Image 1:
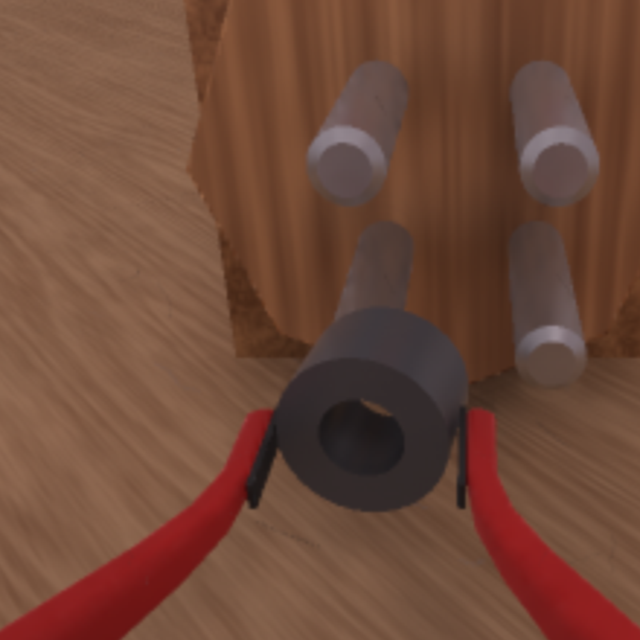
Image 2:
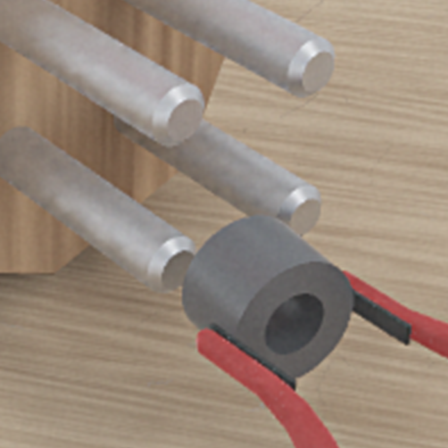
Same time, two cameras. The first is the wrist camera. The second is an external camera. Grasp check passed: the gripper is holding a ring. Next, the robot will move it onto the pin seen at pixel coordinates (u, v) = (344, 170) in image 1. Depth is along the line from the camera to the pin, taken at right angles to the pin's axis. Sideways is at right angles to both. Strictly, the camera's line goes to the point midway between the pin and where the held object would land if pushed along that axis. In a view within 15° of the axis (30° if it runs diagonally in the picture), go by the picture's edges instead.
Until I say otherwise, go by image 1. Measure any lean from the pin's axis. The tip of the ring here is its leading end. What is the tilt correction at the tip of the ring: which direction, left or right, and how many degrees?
Left, 8°
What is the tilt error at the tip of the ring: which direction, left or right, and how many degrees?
Right, 8°
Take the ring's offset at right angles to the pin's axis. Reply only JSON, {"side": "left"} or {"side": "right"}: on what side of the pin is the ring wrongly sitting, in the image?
{"side": "right"}
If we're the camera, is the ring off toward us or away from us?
away from us
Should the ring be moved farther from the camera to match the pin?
No
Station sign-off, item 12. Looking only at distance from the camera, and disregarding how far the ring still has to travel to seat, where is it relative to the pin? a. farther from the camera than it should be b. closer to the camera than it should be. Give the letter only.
a
